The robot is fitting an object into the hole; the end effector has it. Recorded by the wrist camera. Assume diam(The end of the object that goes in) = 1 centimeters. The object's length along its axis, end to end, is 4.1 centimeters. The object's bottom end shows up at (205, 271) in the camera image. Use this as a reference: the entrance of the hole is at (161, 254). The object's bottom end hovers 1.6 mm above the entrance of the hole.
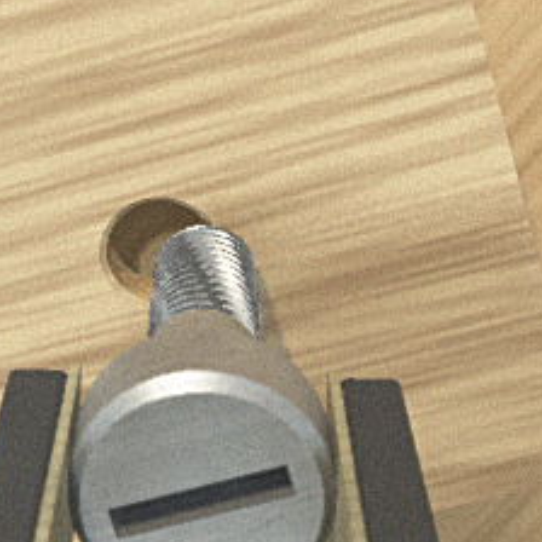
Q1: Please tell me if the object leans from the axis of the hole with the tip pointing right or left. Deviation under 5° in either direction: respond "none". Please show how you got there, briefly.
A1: Tip at (205, 271)
30 mm back along its center line: (202, 423)
If it were straight, that would be at (199, 434)
The difference has a component of 2.8 px right
At about 13.08 px/mm, that's 2.8 / 13.08 = 0.2 mm
Its back end leans asin(0.2 / 30) = 0° that way
Answer: none
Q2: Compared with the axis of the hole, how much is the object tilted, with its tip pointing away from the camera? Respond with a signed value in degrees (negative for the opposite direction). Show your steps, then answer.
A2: Tip at (205, 271)
30 mm back along its center line: (202, 423)
If it were straight, that would be at (199, 434)
The difference has a component of 11.3 px toward the camera
At about 11.56 px/mm, that's 11.3 / 11.56 = 1.0 mm
Its back end leans asin(1.0 / 30) = 2° that way, so its tip points away from the camera
Answer: 2
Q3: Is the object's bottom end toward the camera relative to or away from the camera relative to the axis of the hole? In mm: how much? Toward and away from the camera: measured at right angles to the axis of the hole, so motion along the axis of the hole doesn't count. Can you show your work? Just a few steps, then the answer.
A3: Tip at (205, 271), hole at (161, 254)
Gap along the axis ≈ 1.6 mm
Pushed straight in, it lands at (205, 263)
Its miss has a component of 5.5 px away from the camera
Scale that way ≈ 9.57 px/mm
Offset = 5.5 / 9.57 = 0.6 mm
Answer: away, 0.6 mm
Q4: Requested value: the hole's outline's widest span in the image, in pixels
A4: 111 px
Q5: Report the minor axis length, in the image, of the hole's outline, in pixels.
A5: 101 px
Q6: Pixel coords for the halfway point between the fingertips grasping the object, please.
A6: (202, 430)
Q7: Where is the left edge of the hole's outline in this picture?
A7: (105, 250)
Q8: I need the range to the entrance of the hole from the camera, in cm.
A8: 15.1 cm
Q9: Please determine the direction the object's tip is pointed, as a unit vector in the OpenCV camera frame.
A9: [0.05, -0.27, 0.96]
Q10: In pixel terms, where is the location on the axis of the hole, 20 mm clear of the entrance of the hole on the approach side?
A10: (150, 352)
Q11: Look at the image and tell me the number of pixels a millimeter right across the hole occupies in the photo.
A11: 10.4
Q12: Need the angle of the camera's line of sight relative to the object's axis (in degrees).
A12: 23°
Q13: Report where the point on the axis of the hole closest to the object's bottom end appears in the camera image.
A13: (160, 261)
